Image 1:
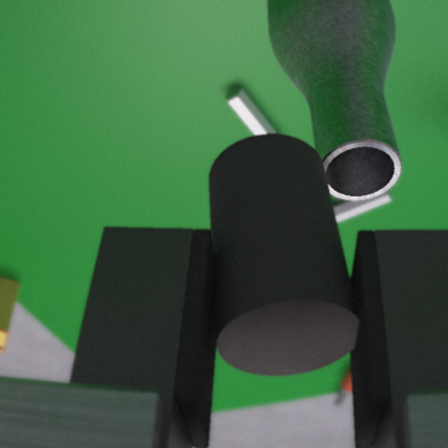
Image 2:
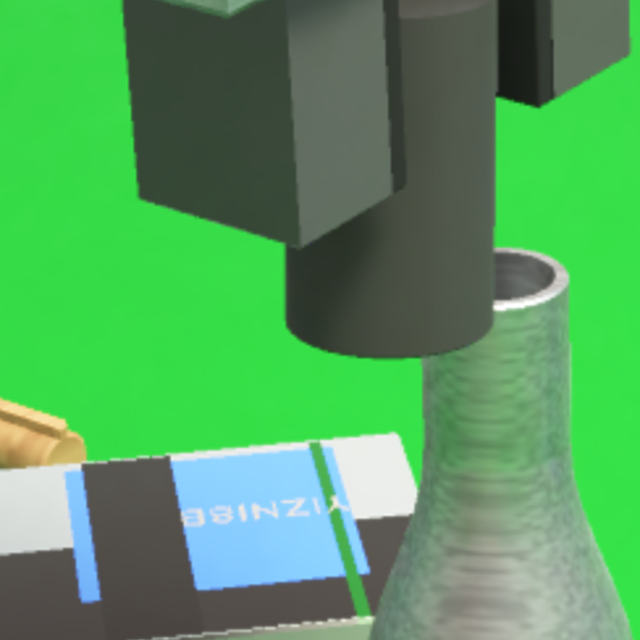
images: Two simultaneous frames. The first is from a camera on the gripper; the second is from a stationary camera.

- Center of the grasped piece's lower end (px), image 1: (266, 177)
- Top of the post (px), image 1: (360, 172)
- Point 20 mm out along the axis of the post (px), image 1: (377, 269)
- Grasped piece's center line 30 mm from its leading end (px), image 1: (288, 333)
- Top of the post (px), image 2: (494, 275)
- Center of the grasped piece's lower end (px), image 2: (389, 323)
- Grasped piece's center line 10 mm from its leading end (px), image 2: (389, 219)
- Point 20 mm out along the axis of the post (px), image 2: (491, 77)
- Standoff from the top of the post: 0.9 mm
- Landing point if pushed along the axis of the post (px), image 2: (390, 331)
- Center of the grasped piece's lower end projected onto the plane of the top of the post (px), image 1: (266, 173)
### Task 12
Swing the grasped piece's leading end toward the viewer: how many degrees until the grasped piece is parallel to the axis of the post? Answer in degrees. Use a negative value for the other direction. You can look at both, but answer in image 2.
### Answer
-4
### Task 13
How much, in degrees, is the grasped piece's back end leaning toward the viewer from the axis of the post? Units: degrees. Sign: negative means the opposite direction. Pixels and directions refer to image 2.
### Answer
-4
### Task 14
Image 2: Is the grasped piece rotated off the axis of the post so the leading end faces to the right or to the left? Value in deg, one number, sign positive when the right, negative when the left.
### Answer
-1
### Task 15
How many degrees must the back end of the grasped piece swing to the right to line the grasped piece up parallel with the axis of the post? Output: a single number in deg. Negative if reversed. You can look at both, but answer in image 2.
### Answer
-1
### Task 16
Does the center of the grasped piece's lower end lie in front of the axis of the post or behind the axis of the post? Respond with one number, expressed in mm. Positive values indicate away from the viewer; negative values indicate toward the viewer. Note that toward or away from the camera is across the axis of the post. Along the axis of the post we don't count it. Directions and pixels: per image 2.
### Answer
-12.2
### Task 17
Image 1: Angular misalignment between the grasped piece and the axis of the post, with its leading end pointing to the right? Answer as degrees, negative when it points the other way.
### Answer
-4
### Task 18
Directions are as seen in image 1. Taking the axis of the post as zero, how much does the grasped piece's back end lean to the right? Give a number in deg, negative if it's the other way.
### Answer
4
